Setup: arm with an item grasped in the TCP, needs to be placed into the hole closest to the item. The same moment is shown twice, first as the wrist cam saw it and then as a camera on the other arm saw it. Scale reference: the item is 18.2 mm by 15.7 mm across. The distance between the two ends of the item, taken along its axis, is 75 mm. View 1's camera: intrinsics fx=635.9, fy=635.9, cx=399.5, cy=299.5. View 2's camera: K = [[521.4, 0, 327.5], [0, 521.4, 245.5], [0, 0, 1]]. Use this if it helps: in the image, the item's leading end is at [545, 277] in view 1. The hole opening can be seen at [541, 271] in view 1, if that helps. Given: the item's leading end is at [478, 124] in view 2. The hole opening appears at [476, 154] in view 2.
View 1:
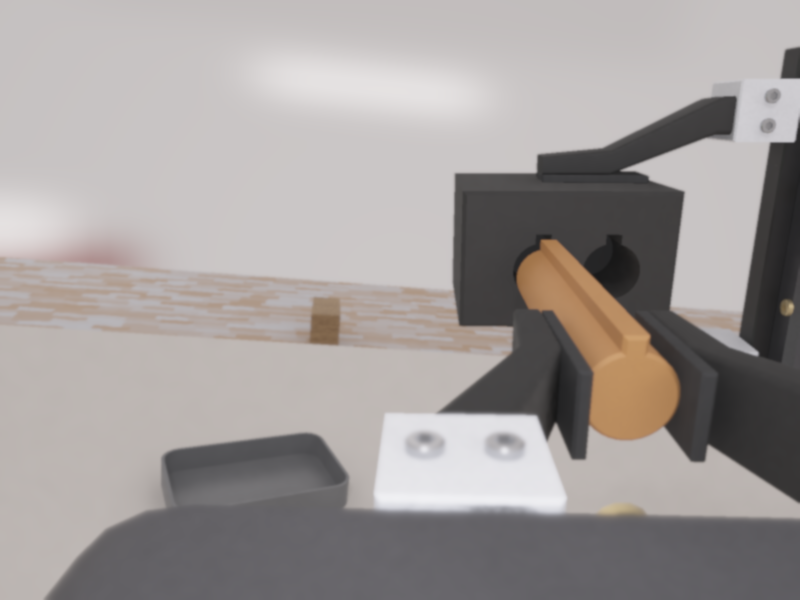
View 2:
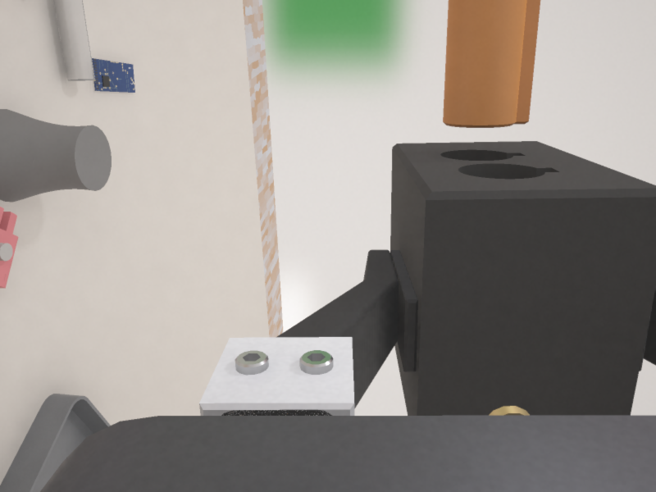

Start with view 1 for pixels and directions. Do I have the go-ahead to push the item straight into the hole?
Yes. It's lined up and straight, so push it straight in.
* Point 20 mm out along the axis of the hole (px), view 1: [555, 290]
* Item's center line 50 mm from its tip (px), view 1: [591, 342]
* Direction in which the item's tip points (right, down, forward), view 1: [0.04, -0.29, 0.96]
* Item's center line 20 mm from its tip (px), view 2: [485, 27]
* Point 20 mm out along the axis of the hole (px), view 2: [482, 61]
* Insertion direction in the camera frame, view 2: [0.02, 0.95, 0.32]
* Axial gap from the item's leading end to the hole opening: 6.8 mm
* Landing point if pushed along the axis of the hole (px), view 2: [476, 154]
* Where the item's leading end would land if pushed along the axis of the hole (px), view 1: [541, 271]
